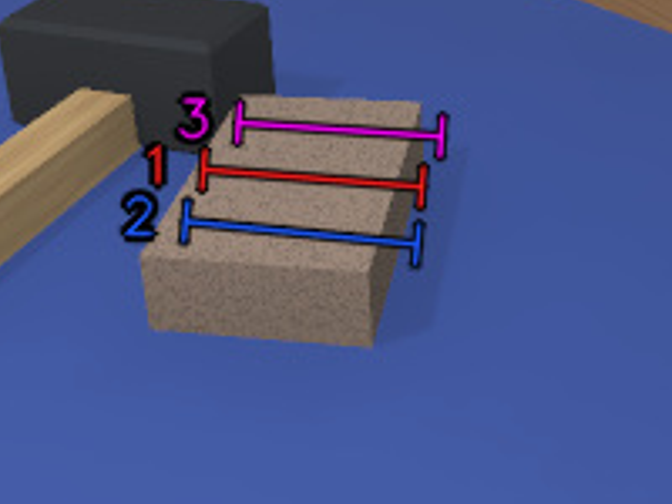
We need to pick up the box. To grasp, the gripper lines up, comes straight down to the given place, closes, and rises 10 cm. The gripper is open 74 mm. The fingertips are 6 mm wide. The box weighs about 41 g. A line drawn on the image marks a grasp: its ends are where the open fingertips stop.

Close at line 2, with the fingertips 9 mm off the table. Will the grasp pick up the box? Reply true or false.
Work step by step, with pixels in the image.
Open fingertips: (185, 221) and (417, 244)
Way in: clear.
The fingers overlap it by 15 mm from their tips.
Width at the pads: 64 mm
Once gripped, the pads press on it head-on.
Weight: about 41 g
Center of mass: (298, 205), 11 mm horizontally from the middle of where it's gripped
The pads can hold that.
Answer: true
